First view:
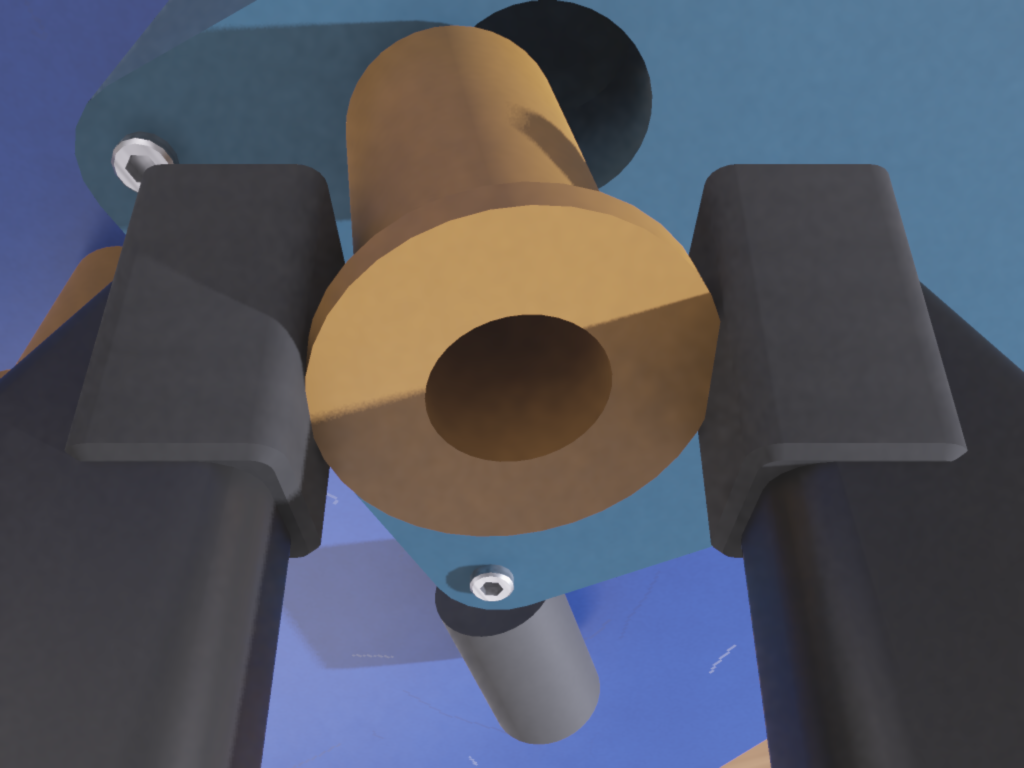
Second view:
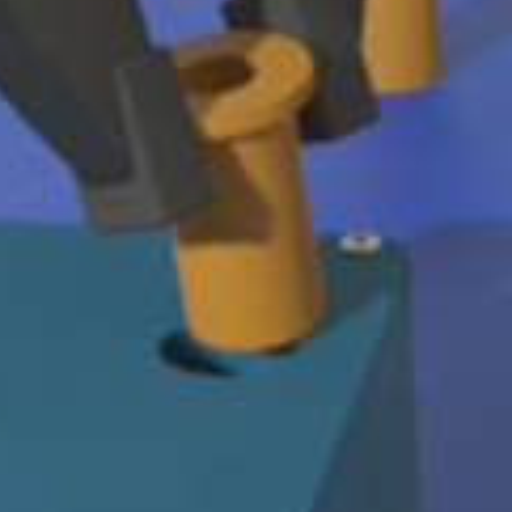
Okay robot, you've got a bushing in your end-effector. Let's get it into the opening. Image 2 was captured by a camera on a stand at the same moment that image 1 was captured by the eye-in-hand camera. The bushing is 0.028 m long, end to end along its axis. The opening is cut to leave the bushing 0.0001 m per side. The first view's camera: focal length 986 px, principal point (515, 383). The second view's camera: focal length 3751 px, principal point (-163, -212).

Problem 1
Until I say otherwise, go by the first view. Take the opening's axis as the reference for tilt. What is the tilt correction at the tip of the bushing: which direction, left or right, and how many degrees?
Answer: Right, 9°
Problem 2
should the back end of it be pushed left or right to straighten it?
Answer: left
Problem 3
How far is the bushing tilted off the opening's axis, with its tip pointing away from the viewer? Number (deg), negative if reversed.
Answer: 1
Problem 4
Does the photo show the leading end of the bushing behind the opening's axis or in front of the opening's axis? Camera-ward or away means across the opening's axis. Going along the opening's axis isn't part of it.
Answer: Behind
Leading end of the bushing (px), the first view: (453, 131)
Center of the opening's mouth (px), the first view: (544, 108)
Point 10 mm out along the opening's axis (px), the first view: (548, 179)
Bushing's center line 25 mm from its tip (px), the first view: (510, 354)
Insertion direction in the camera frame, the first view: [0.00, -0.64, 0.77]
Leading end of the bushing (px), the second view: (256, 312)
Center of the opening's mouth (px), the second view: (227, 347)
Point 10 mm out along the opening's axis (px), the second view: (222, 255)
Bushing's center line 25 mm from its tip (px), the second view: (220, 99)
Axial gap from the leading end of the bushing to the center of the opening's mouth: 1.3 mm
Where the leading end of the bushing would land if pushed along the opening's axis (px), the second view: (256, 324)
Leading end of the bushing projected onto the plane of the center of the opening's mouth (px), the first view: (454, 123)
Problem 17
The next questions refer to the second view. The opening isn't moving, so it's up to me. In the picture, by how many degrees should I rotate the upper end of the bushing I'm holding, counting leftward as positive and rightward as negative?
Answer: -5°
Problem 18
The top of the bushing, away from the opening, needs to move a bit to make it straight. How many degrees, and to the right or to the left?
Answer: 5° to the right
